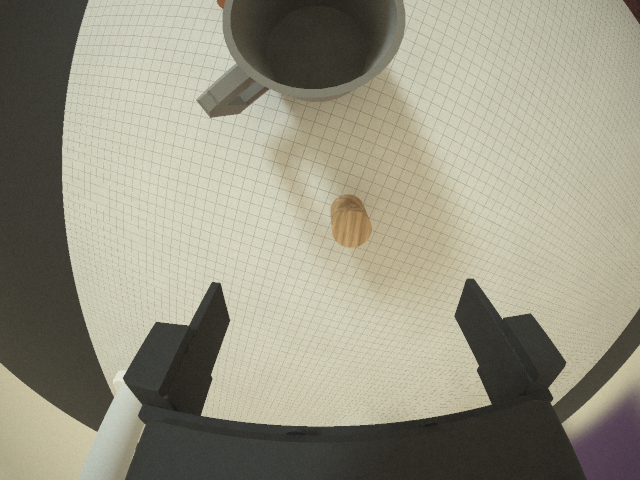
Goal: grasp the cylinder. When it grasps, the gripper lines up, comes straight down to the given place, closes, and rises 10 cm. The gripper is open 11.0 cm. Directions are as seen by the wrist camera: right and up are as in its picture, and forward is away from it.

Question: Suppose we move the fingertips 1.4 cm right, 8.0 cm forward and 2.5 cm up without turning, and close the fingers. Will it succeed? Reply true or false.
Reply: false

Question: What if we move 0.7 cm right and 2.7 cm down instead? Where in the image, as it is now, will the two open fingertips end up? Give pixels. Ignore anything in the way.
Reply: [243, 356] and [465, 347]
